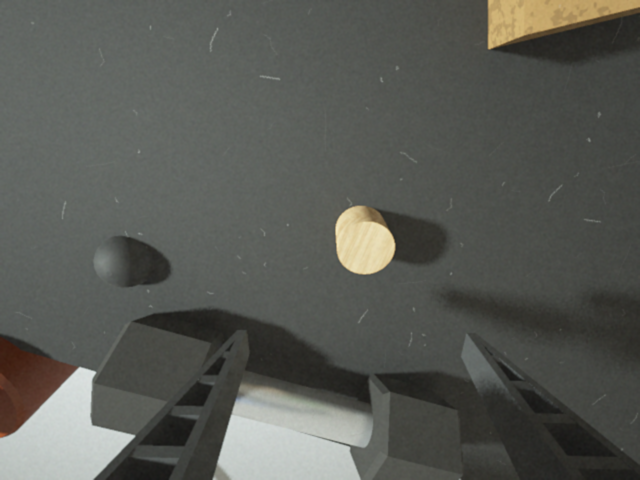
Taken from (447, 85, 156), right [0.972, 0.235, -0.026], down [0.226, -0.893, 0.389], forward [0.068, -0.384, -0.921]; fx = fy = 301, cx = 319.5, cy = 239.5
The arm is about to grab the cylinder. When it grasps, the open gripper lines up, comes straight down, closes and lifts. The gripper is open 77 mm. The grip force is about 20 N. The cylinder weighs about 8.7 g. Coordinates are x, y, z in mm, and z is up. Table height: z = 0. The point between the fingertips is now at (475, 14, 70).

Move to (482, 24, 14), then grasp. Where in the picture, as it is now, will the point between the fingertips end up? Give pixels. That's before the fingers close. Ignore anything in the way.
(366, 255)

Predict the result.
It's held firmly, and lifts cleanly.
